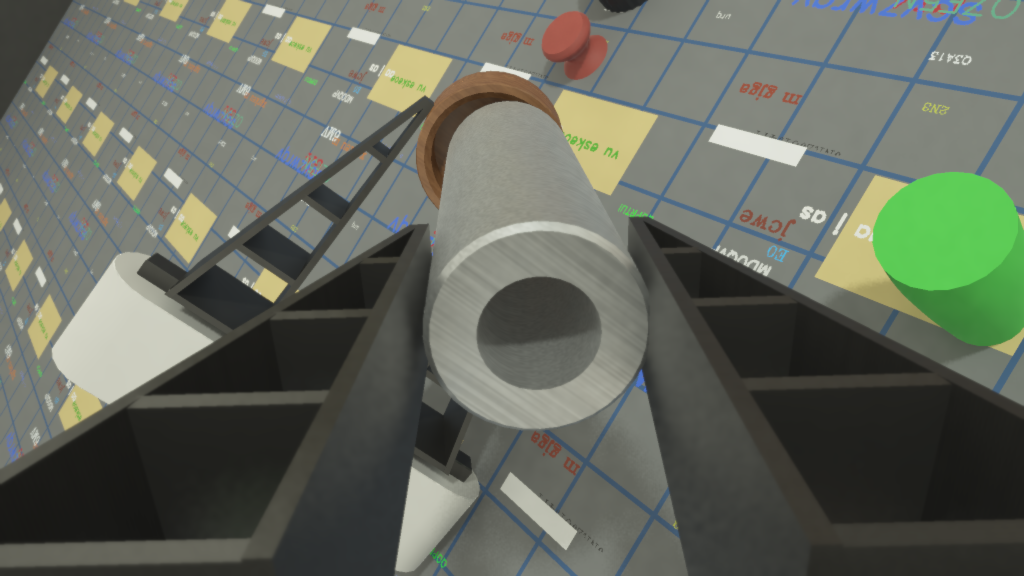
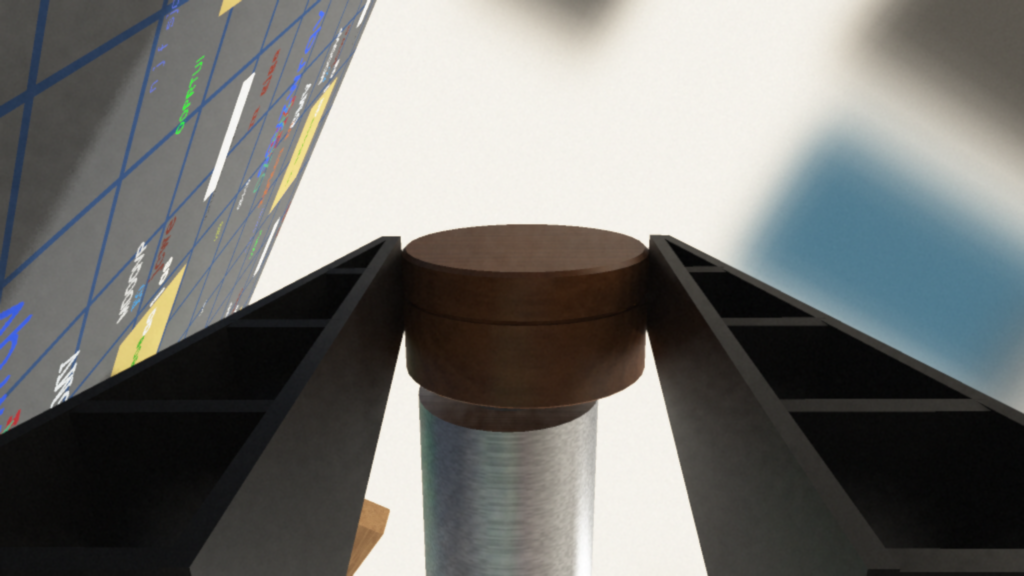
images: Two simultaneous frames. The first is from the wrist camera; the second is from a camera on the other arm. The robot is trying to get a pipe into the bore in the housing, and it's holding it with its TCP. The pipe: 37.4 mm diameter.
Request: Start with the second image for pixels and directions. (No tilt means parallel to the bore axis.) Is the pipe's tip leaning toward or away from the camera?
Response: It's leaning toward the camera.
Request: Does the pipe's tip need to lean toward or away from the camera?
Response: It needs to lean away from the camera.
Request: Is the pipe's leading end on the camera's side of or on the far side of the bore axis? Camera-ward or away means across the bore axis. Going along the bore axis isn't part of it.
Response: Far side
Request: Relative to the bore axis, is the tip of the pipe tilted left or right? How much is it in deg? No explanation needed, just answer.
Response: 0 degrees
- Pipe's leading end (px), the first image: (508, 164)
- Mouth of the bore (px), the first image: (491, 160)
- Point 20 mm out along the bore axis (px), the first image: (490, 179)
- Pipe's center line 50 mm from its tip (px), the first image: (517, 212)
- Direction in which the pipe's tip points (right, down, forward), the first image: [-0.05, -0.37, 0.93]
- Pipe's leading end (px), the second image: (508, 388)
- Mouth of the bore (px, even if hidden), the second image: (525, 361)
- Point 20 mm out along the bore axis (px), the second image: (525, 453)
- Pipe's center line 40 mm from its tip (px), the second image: (508, 552)
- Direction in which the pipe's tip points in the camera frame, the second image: [0.00, -0.95, -0.30]
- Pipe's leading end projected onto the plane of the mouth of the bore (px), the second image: (508, 355)
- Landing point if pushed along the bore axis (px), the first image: (508, 157)
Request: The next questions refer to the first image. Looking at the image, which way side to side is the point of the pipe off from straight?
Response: Left
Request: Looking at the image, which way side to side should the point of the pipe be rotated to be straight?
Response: Right
